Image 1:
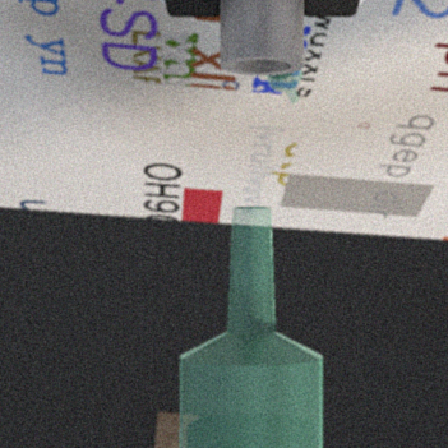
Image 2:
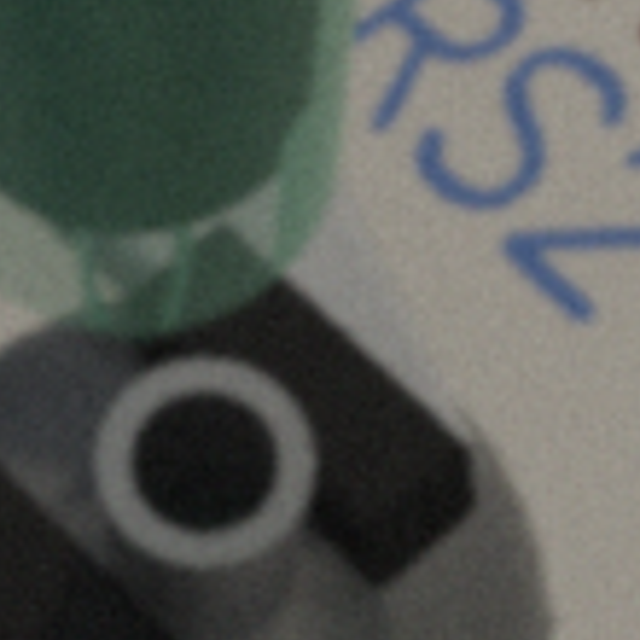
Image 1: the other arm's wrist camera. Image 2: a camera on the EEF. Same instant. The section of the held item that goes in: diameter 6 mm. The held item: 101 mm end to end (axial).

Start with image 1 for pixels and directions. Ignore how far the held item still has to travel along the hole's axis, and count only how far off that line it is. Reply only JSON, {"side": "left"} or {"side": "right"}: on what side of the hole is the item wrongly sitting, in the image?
{"side": "left"}
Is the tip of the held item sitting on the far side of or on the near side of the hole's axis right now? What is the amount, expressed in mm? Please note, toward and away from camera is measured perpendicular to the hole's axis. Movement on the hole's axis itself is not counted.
3.9 mm to the near side
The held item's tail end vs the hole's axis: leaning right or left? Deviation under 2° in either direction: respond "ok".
ok
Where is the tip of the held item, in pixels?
x=251, y=207
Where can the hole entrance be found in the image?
x=262, y=66
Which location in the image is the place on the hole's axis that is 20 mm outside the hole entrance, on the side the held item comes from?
x=262, y=216
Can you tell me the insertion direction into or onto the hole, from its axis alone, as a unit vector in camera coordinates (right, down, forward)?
[0.00, -1.00, 0.06]
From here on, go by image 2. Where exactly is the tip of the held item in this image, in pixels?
x=134, y=293
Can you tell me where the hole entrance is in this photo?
x=204, y=461
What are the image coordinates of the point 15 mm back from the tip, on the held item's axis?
x=130, y=167
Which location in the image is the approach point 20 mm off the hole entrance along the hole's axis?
x=211, y=328
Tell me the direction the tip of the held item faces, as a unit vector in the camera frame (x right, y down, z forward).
[0.01, 0.26, 0.97]
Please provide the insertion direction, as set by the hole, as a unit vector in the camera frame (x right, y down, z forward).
[0.01, 0.26, 0.97]
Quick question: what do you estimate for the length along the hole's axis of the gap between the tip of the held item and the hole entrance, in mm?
19.0
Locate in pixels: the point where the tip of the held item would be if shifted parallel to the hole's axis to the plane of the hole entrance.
x=135, y=423
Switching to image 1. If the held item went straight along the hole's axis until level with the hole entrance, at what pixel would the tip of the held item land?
x=251, y=59
